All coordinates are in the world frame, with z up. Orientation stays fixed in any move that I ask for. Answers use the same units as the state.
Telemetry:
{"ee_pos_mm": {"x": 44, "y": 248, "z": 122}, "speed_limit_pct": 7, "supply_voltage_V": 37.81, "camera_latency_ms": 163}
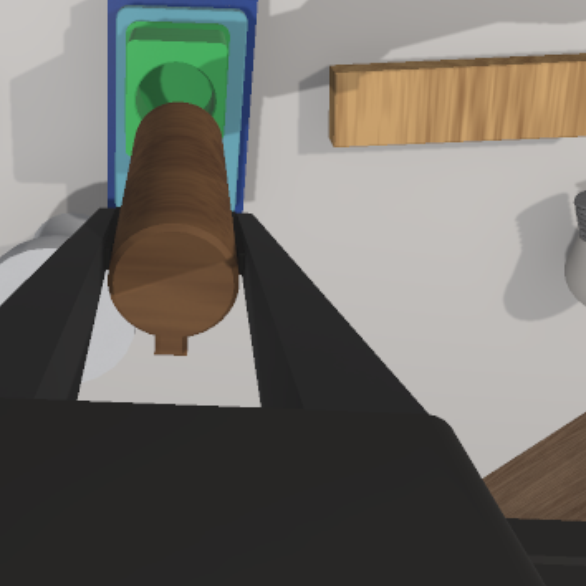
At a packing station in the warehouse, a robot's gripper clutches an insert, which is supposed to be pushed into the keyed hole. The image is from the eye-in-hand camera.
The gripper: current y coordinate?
248 mm
